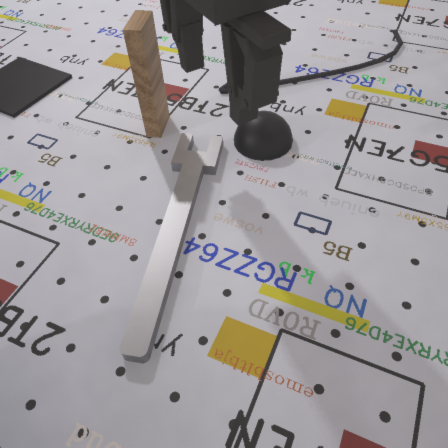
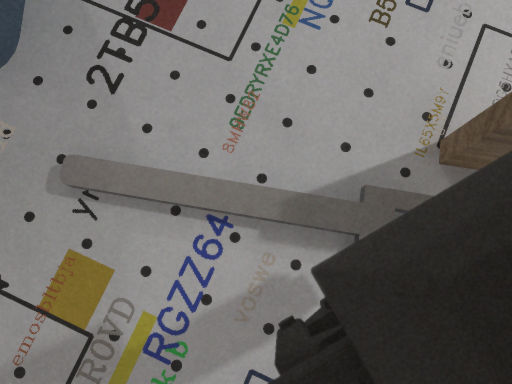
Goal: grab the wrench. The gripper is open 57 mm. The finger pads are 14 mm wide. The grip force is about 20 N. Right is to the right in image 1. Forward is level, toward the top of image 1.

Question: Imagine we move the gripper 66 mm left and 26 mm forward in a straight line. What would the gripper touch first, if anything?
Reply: The tall wooden block
